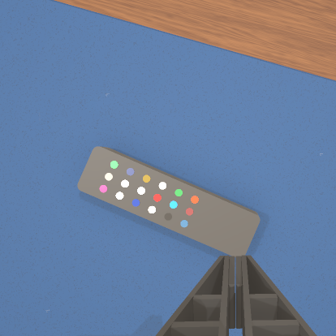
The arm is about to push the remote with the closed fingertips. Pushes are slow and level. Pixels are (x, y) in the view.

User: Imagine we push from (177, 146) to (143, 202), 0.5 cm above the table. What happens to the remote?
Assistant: It slides, and turns counterclockwise by about 30° (seen from above).
